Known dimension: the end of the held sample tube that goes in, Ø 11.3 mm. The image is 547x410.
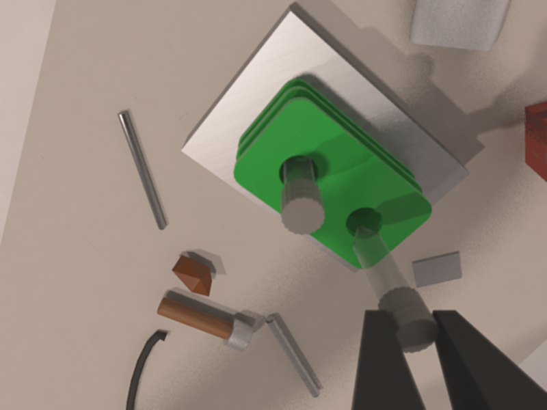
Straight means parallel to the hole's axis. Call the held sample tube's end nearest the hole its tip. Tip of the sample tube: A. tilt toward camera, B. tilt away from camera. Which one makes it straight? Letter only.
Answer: B
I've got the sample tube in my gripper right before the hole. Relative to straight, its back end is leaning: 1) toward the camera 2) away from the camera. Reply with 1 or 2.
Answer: 2
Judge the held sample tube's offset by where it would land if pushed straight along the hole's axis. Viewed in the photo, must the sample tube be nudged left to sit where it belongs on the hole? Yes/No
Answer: No
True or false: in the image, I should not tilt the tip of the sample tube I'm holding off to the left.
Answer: True
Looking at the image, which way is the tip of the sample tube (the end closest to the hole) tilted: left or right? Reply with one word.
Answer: left
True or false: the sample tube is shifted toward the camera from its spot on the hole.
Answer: True
